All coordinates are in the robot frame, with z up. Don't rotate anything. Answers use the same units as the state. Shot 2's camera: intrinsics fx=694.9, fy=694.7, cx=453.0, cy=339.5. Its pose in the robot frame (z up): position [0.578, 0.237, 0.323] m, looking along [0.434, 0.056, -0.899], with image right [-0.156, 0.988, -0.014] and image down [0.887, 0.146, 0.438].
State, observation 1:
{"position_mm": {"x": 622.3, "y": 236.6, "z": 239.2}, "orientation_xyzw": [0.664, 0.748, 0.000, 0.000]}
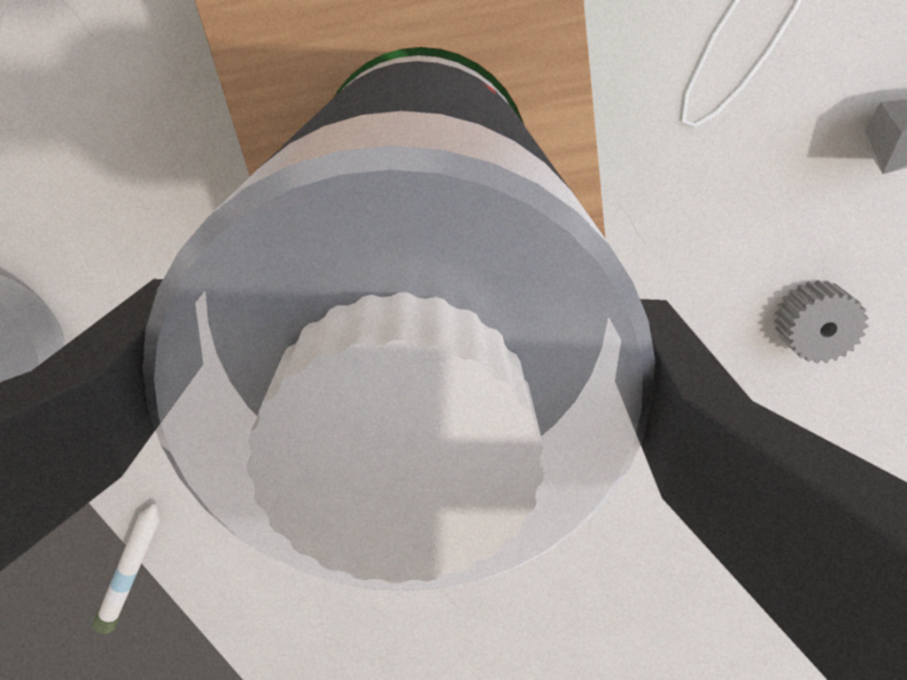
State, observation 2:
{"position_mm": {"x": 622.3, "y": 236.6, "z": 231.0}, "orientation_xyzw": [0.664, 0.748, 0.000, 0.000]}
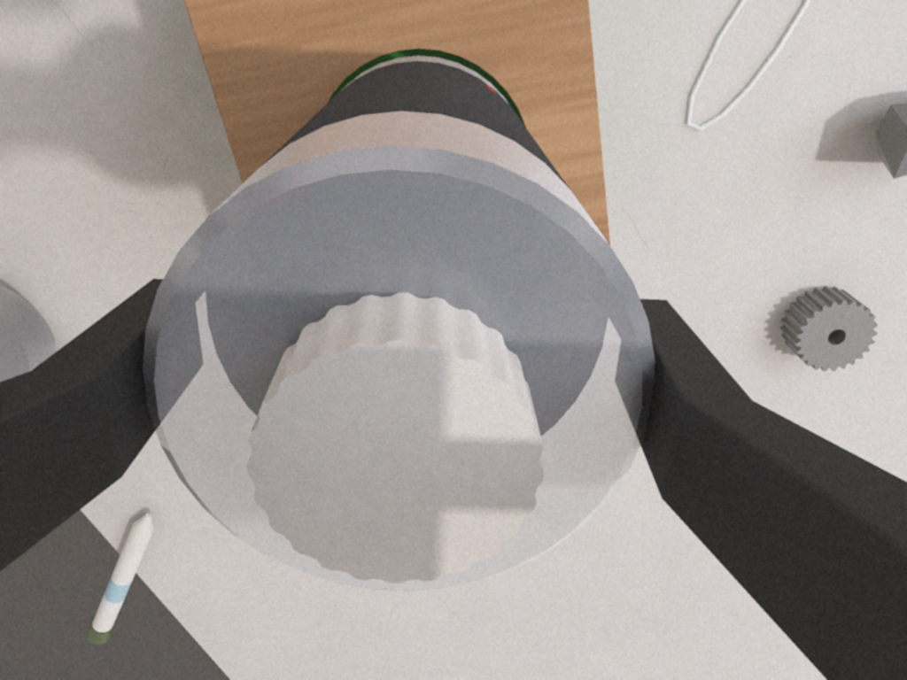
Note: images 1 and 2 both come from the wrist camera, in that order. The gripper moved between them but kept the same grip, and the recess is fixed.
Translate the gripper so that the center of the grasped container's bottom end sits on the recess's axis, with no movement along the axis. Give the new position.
{"x": 622.3, "y": 236.6, "z": 231.0}

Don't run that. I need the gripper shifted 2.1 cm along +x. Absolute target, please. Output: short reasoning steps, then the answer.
Now at {"x": 622.3, "y": 236.6, "z": 231.0}
Move by {"x": 21.0, "y": 0.0, "z": 0.0}
x: 622.3 + 21.0 = 643.3
y: 236.6 + 0.0 = 236.6
z: 231.0 + 0.0 = 231.0
Answer: {"x": 643.3, "y": 236.6, "z": 231.0}

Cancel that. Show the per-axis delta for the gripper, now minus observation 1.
{"x": 0.0, "y": 0.0, "z": -8.2}

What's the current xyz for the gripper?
{"x": 622.3, "y": 236.6, "z": 231.0}
